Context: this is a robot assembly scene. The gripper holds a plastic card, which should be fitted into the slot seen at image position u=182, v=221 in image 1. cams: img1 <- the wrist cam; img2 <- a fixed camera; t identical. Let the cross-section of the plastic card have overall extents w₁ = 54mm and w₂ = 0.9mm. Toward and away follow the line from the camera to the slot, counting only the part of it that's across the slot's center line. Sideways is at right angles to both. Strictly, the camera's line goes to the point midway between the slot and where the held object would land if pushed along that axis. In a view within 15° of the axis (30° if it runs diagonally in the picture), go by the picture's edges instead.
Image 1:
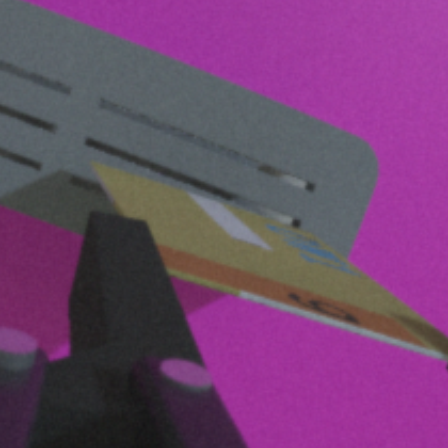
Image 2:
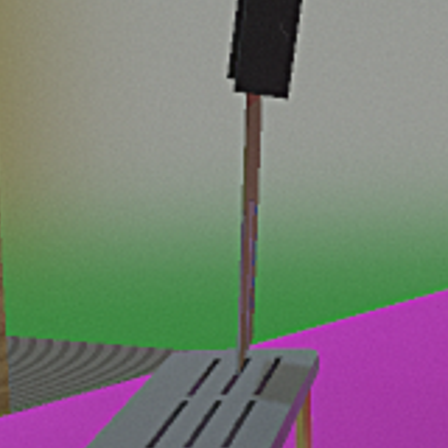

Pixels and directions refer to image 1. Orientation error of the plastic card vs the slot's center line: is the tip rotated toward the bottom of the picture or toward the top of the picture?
up
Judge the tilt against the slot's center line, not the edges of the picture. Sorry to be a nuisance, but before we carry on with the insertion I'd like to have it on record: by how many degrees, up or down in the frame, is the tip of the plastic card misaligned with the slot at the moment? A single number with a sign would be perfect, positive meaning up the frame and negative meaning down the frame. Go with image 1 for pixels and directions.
+5°
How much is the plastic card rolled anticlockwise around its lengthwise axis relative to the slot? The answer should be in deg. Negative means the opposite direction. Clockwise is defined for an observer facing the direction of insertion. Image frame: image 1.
3
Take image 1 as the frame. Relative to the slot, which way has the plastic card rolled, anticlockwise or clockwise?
anticlockwise
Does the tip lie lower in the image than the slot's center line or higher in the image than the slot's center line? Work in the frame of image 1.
higher
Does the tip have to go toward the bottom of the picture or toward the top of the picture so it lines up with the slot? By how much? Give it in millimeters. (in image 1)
down, 6.6 mm
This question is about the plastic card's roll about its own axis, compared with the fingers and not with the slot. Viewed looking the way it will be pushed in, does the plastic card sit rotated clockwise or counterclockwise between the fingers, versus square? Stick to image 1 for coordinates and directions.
clockwise
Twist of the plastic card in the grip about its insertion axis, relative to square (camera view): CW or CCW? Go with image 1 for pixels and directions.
CW
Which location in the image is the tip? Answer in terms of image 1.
(202, 198)
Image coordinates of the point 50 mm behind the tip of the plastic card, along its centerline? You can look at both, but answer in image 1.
(264, 256)
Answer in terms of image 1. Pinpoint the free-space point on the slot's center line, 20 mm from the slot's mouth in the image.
(204, 235)
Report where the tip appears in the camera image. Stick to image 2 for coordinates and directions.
(244, 356)
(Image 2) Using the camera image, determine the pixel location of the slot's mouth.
(268, 374)
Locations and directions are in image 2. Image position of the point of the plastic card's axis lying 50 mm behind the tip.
(251, 178)
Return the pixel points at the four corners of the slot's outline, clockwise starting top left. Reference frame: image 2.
(275, 357), (281, 357), (260, 394), (253, 394)
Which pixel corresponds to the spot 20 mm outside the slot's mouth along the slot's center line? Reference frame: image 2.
(265, 304)
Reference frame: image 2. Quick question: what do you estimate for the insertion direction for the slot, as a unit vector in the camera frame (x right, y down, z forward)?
[0.03, 0.99, 0.13]
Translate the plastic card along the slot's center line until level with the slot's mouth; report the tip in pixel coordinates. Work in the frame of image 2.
(245, 374)
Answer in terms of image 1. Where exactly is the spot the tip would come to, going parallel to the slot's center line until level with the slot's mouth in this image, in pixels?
(197, 195)
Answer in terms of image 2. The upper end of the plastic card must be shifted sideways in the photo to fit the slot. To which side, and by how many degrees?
Left, 4°
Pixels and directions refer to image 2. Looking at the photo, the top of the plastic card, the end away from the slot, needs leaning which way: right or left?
left
